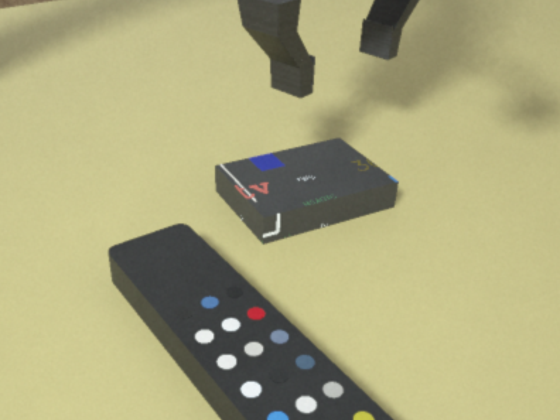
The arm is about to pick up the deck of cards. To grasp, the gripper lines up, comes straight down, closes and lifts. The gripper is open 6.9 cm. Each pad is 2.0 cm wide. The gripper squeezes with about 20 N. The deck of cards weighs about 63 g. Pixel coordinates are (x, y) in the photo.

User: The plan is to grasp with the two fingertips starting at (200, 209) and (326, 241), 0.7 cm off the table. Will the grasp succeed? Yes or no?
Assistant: No
